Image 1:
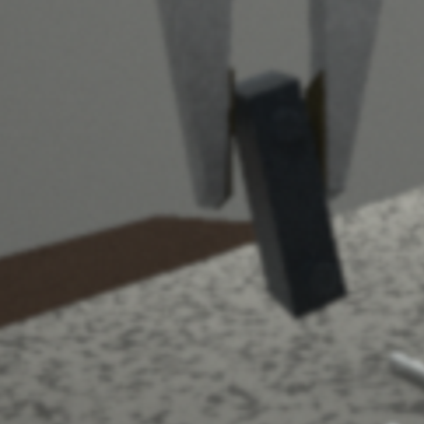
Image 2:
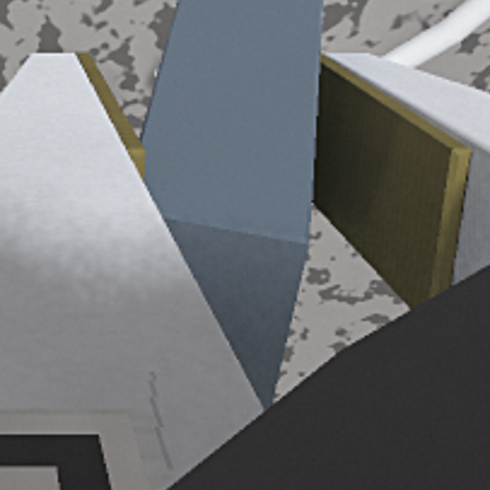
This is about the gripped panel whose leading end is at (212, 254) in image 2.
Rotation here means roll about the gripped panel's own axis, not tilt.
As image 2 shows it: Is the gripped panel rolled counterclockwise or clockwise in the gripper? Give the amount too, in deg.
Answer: 19° clockwise

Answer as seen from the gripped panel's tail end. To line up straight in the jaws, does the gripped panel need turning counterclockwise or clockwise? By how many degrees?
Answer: 19° counterclockwise

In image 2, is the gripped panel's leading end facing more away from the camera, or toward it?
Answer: Away

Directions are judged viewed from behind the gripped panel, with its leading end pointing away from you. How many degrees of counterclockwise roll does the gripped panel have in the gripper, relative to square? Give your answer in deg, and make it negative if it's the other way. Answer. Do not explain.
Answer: -19
